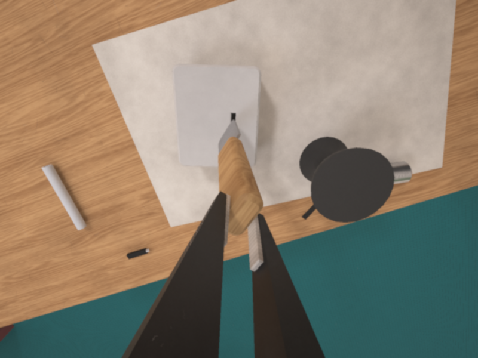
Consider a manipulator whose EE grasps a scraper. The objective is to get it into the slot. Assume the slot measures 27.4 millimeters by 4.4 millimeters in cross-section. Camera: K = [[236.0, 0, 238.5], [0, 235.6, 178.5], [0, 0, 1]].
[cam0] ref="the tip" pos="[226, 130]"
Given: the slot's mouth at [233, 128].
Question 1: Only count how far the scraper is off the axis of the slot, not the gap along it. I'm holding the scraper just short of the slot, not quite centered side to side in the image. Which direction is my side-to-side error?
Leftward.
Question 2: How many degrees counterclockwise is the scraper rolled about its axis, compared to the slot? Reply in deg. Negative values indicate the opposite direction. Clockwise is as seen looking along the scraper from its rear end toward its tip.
-32
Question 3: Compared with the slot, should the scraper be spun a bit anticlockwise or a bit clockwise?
anticlockwise
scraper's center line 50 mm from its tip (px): [229, 147]
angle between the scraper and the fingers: 5°
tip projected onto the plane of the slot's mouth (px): [226, 128]
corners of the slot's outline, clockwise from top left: [231, 112], [235, 113], [235, 142], [230, 142]
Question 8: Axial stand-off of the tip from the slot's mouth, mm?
Unclear when looking along the axis: about 7 to 30 mm. A side view would settle it.
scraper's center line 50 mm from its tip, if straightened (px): [222, 144]
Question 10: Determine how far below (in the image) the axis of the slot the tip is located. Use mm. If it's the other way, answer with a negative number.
0
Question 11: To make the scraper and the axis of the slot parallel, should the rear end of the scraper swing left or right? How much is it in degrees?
left, 5°
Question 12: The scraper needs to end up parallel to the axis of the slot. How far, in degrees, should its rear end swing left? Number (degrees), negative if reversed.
+5
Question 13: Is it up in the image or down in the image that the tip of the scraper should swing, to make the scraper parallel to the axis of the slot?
down
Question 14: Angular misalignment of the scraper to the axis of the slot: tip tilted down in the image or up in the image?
up
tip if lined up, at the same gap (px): [233, 130]
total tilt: 6°
